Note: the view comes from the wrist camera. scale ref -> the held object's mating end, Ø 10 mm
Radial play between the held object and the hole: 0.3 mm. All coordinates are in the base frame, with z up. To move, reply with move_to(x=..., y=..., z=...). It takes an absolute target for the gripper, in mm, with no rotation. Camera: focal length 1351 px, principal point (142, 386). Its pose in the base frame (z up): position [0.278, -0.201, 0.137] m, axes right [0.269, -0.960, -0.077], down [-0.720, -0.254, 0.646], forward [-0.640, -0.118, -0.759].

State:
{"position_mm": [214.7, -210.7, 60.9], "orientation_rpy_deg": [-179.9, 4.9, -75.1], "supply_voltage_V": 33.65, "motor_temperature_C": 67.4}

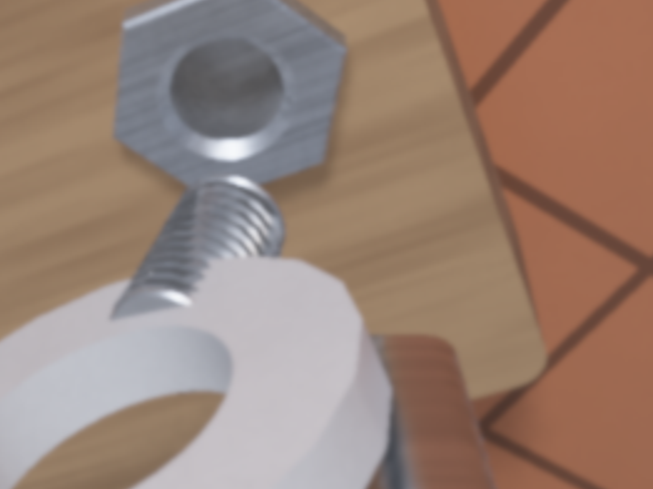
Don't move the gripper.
move_to(x=214.7, y=-210.7, z=60.9)
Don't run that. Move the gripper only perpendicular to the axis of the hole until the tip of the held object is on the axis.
move_to(x=218.6, y=-208.4, z=60.9)
